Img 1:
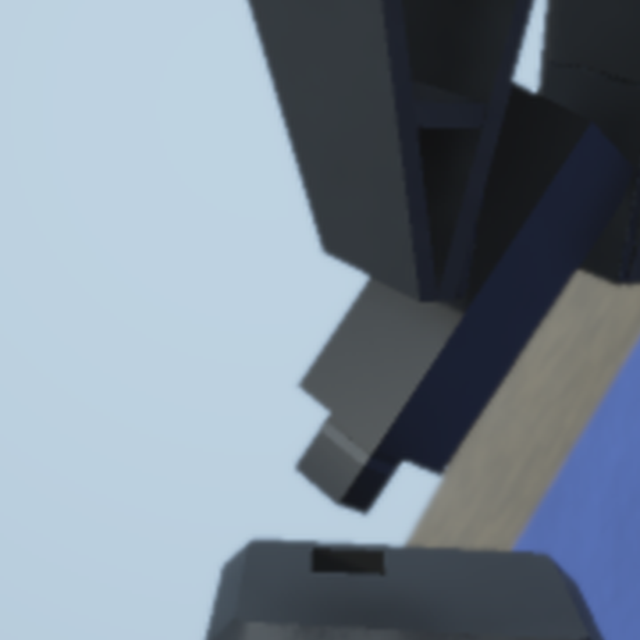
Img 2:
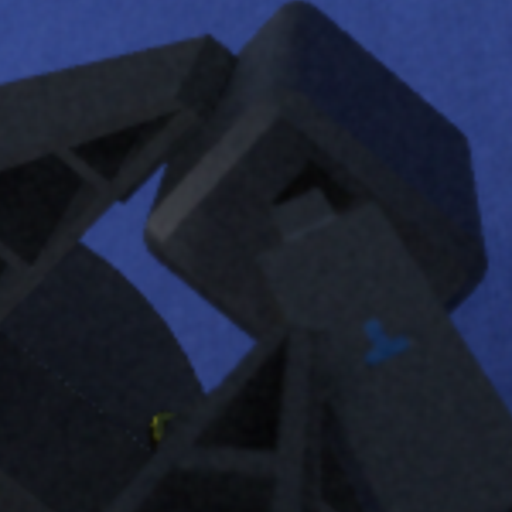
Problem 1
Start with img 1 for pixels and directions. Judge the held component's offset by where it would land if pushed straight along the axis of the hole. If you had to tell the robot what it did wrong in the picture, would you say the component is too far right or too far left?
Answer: I'd say it's too far left.
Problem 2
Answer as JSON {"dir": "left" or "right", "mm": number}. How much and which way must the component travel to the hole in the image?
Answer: {"dir": "right", "mm": 2}
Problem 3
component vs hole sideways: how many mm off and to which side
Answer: 2 mm, left
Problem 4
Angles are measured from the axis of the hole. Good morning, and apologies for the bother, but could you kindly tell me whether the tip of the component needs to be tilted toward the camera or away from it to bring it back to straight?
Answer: Away
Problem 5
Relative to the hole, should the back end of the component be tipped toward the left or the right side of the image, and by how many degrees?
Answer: Toward the left side, 32 degrees
